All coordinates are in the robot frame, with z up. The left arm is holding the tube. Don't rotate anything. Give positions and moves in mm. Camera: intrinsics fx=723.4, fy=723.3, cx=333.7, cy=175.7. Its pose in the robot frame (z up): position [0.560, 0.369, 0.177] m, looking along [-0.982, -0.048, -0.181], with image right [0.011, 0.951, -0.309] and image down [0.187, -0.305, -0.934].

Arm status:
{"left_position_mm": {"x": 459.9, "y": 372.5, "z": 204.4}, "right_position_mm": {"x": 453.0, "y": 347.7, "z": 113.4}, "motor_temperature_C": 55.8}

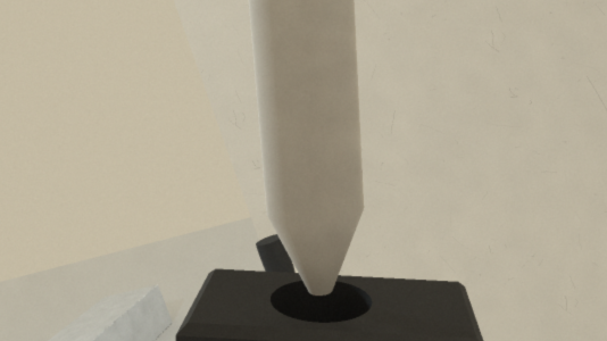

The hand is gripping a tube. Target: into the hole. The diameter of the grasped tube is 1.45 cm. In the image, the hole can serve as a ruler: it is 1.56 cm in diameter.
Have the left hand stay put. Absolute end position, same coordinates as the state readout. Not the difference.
{"x": 459.9, "y": 372.5, "z": 204.4}
